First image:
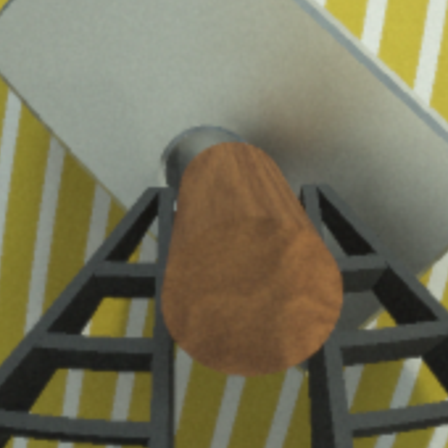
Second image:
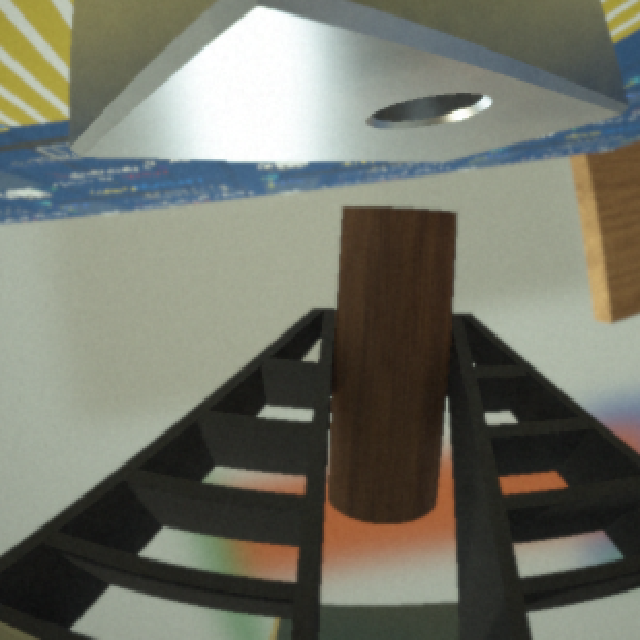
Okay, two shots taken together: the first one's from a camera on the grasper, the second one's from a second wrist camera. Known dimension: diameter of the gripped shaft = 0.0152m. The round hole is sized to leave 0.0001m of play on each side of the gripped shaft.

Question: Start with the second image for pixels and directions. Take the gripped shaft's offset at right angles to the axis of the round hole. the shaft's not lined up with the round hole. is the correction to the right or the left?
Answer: to the right

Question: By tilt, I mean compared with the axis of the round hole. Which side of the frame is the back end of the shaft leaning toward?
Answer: Left

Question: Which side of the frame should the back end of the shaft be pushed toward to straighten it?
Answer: Right
